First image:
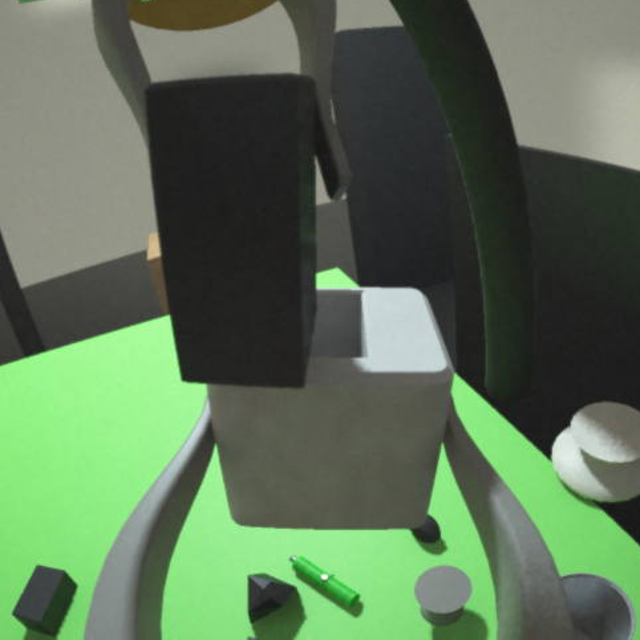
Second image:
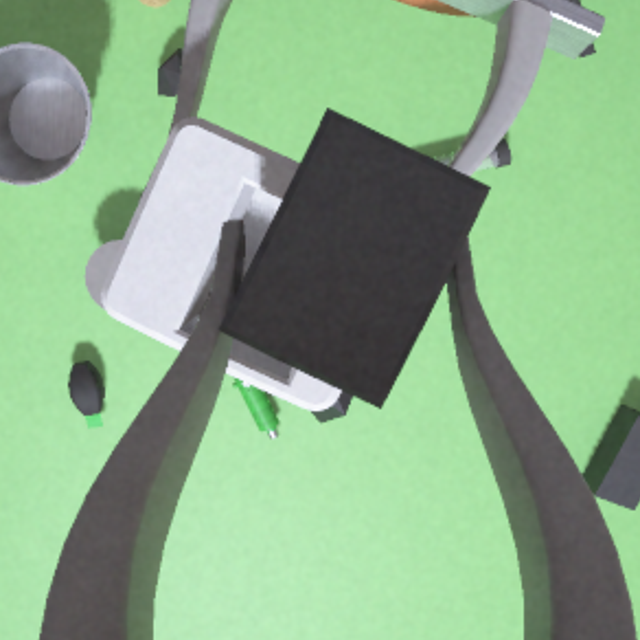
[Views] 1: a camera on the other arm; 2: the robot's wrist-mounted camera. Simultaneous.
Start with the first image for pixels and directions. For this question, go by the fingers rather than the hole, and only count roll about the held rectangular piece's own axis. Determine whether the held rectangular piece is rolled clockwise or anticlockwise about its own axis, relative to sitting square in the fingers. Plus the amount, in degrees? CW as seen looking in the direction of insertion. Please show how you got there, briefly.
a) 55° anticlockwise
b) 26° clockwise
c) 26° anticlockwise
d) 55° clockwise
Across its tip, its midline runs from x=208, y=343 to x=306, y=347
Square in the fingers, that would run from x=207, y=355 to x=303, y=336
So it's rolled about 26° clockwise
Final answer: b

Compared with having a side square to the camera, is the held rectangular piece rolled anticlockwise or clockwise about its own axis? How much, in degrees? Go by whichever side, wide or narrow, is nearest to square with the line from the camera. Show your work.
Across its tip, its midline runs from x=208, y=343 to x=306, y=347
Square to the camera, that would run from x=207, y=349 to x=306, y=341
So it's rolled about 13° clockwise
Final answer: Clockwise, 13°

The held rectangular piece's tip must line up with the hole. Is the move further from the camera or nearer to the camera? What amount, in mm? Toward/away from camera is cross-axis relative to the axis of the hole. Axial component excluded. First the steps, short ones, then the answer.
Tip at x=256, y=345, hole at x=314, y=318
Gap along the axis ≈ 1.5 mm
Pushed straight in, it lands at x=257, y=350
Its miss has a component of 29.5 px nearer to the camera
Scale that way ≈ 1.95 px/mm
Offset = 29.5 / 1.95 = 15.1 mm
Final answer: Further, 15.1 mm

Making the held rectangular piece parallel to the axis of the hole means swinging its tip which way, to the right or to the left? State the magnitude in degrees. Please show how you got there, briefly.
Tip at x=256, y=345
50 mm back along its center line: x=243, y=129
If it were straight, that would be at x=244, y=129
The difference has a component of 0.5 px to the left
At about 4.97 px/mm, that's 0.5 / 4.97 = 0.1 mm
Its tail end leans asin(0.1 / 50) = 0° that way
Final answer: 0°

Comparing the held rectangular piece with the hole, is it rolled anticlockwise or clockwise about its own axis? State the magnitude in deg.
Clockwise, 2°

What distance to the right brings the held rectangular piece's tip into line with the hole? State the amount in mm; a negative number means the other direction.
14.8

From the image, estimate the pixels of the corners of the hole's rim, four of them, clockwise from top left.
x=273, y=290, x=361, y=291, x=368, y=355, x=255, y=353

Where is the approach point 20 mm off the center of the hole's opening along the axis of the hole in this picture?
x=313, y=248

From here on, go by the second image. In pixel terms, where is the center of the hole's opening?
x=265, y=282

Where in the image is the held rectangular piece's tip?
x=351, y=238

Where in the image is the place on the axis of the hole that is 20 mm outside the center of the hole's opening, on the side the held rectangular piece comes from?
x=255, y=293

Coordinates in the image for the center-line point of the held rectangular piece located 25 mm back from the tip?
x=352, y=245

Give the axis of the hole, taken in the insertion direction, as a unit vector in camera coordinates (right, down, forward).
[0.03, 0.11, 0.99]

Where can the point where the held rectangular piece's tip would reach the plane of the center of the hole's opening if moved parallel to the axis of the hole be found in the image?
x=351, y=238
